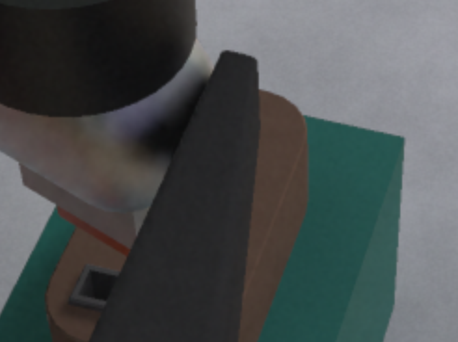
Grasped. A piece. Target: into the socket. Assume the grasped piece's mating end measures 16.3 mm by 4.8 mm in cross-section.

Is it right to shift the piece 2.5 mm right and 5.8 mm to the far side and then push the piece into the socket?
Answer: Not yet. That move goes the wrong way. Roll the piece 20° counterclockwise, as seen from its top. Move the piece 2.5 mm right and 5.8 mm to the near side. Then push it straight in.

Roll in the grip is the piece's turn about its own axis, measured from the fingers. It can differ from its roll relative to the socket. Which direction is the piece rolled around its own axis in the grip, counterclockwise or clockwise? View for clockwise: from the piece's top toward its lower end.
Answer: clockwise
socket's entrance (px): x=131, y=293
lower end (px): x=106, y=229
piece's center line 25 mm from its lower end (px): x=90, y=131
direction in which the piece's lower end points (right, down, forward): [-0.08, 0.66, 0.75]
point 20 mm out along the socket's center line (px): x=120, y=220

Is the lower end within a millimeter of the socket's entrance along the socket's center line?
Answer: no
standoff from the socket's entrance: 10.9 mm
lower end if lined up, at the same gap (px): x=125, y=254
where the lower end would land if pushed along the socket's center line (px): x=112, y=268
